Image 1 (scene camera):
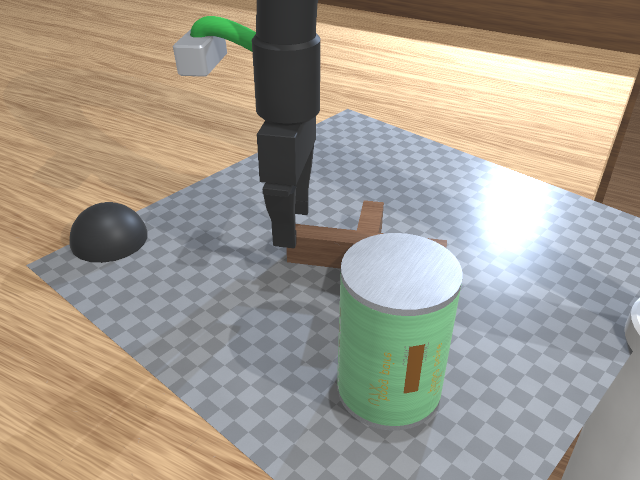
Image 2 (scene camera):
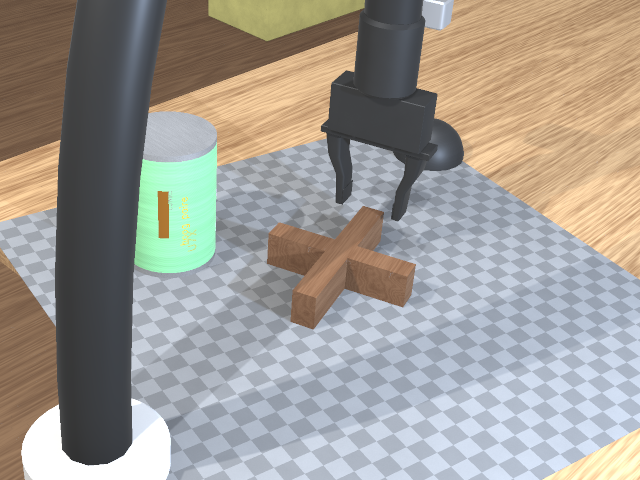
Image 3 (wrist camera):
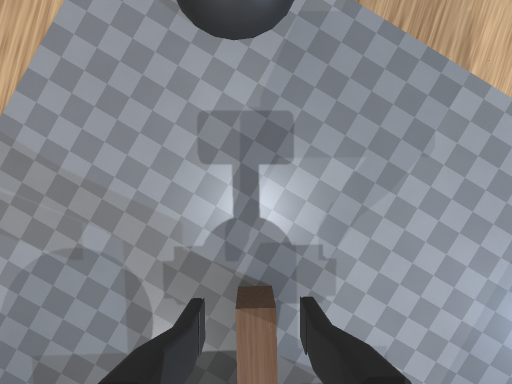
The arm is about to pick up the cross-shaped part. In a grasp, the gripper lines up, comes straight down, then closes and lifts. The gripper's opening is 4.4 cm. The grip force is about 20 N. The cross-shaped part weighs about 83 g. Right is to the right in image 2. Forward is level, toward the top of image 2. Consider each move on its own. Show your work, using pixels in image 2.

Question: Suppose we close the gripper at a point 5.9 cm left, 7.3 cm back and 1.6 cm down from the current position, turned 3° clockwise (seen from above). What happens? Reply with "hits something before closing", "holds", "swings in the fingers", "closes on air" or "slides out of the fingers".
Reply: Open fingertips: (274, 259) and (322, 277)
Their height above the table: 1.6 cm
Way in: a finger hits the cross-shaped part at (329, 257).
Answer: hits something before closing

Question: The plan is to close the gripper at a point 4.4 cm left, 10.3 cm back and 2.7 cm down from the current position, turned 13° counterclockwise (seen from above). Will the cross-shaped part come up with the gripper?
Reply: Open fingertips: (288, 297) and (344, 308)
Their height above the table: 0.6 cm
Way in: clear.
The fingers overlap it by 2.4 cm from their tips.
Width at the pads: 2.3 cm
Once gripped, the pads press on it head-on.
Weight: about 83 g
Center of mass: (339, 263), 4.6 cm horizontally from the middle of where it's gripped
The pads can hold that.
Answer: Yes.

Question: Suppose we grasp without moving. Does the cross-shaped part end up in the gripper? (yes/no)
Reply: Open fingertips: (346, 199) and (394, 214)
Their height above the table: 3.3 cm
Way in: clear.
Between the pads: nothing. They close 0.3 cm short of it.
Answer: no

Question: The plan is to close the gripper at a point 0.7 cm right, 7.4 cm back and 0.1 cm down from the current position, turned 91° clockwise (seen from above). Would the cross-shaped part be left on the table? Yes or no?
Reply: Open fingertips: (372, 271) and (394, 244)
Their height above the table: 3.2 cm
Way in: clear.
Between the pads: nothing. They close 0.2 cm short of it.
Answer: Yes

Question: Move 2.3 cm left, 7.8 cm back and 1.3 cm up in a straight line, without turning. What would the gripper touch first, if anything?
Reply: Path of the gripper's tip: (370, 206) to (347, 243)
Height above the table: 3.3 cm to 4.6 cm
Nothing is in the way.
Answer: Nothing

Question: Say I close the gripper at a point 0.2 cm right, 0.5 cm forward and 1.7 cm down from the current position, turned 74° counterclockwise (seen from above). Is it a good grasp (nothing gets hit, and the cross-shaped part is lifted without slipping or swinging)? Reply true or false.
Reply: Open fingertips: (355, 230) and (386, 211)
Their height above the table: 1.6 cm
Way in: a finger hits the cross-shaped part at (365, 221).
Answer: false
